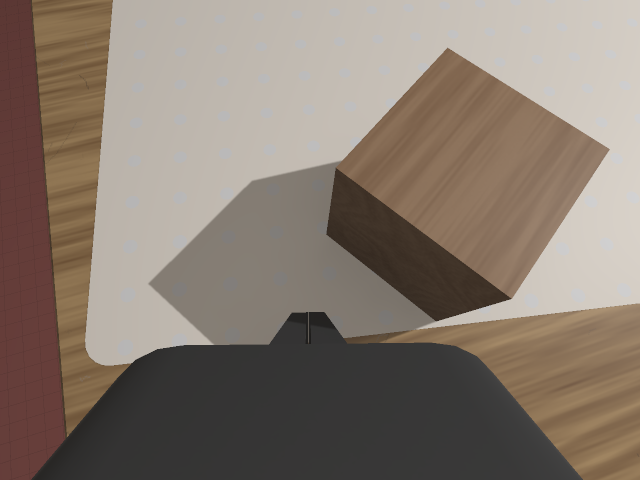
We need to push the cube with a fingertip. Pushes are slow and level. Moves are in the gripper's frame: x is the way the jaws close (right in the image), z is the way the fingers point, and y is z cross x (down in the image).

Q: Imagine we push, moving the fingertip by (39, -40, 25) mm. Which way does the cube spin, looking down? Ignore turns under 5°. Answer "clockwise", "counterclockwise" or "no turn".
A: clockwise

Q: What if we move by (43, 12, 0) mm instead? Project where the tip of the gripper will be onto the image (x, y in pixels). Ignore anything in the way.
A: (410, 348)

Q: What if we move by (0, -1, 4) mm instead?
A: (308, 316)
